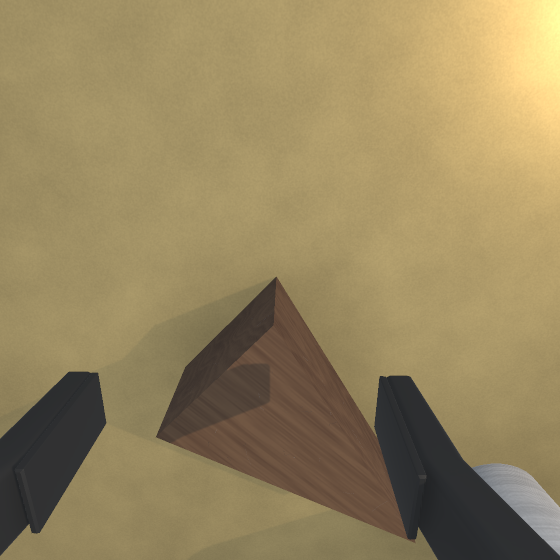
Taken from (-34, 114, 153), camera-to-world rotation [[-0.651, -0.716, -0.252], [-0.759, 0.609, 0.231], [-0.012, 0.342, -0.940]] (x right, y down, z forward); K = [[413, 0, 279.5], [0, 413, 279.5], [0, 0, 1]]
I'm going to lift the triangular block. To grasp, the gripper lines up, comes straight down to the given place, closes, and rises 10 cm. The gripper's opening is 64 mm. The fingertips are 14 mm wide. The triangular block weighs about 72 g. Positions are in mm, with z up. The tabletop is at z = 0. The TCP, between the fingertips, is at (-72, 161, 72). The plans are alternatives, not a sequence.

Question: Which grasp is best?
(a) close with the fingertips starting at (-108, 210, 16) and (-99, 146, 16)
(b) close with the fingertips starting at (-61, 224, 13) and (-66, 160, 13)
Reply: (a)

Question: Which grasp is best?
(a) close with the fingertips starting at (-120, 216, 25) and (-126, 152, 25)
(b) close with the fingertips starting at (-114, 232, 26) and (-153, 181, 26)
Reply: (a)

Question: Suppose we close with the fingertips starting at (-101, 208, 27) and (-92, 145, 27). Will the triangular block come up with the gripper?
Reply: Yes
